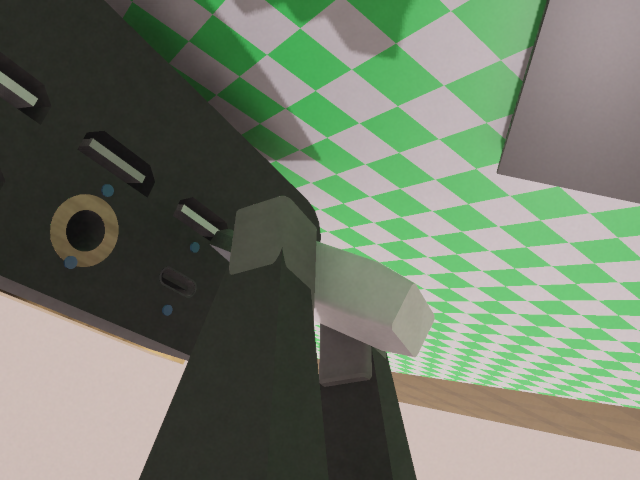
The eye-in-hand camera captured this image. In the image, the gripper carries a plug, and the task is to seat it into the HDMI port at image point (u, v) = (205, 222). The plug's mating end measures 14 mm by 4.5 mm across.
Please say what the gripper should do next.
Tilt the plug's rear end 10.6 deg toward the top of the picture, pivoting on its tip. Roll it 4.2 deg anticlockwise, as seen from its rear end. Shift the plug 5.0 mm toward the top of the picture and 0.8 mm nearer to the camera. Then push it straight in.
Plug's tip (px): (235, 251)
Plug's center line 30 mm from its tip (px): (369, 304)
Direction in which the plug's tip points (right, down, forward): [-0.79, -0.26, 0.56]
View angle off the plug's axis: 47.5 deg
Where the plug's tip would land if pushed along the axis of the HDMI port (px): (205, 247)
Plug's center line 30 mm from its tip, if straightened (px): (375, 269)
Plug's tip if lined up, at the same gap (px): (235, 224)
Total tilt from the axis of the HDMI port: 10.6 deg
